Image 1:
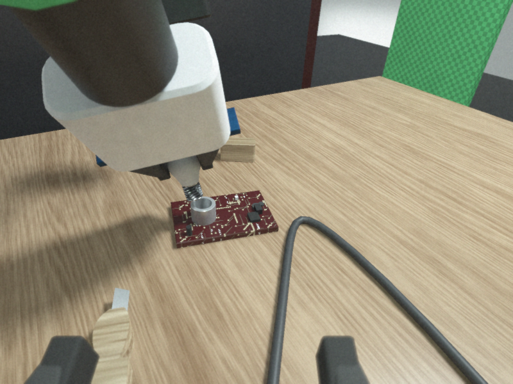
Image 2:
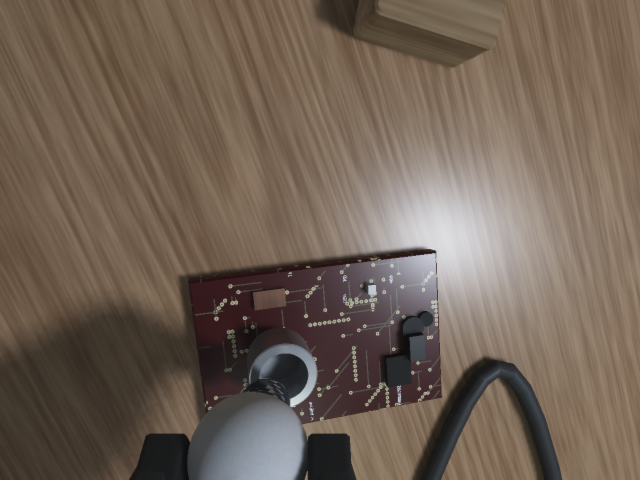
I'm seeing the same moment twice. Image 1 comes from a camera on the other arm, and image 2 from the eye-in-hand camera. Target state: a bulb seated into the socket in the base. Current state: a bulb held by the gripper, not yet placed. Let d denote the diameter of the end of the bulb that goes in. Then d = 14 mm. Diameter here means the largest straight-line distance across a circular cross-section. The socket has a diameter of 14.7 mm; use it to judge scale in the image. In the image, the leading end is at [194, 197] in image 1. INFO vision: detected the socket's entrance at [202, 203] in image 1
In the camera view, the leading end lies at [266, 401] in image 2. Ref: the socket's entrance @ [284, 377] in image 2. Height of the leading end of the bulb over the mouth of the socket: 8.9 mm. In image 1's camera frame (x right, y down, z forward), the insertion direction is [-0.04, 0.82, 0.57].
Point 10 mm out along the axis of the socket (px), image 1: [202, 193]
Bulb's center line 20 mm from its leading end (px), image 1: [187, 175]
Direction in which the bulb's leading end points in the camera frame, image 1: [0.18, 0.85, 0.49]
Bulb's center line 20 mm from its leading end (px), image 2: [255, 434]
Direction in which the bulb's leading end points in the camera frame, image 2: [0.00, -0.01, 1.00]
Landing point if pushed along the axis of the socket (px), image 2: [263, 387]
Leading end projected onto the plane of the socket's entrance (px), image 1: [195, 206]
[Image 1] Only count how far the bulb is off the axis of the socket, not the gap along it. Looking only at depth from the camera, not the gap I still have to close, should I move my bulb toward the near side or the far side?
Toward the far side.
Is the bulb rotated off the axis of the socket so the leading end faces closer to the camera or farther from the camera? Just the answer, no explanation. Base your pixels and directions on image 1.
Closer
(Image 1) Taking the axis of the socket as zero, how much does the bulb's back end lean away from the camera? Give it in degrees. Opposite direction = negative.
8
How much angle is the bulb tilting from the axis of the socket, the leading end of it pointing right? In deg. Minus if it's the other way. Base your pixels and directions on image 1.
12
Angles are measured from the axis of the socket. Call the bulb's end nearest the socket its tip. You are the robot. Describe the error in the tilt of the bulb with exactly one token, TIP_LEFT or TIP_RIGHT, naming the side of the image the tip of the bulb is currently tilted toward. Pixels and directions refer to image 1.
TIP_RIGHT
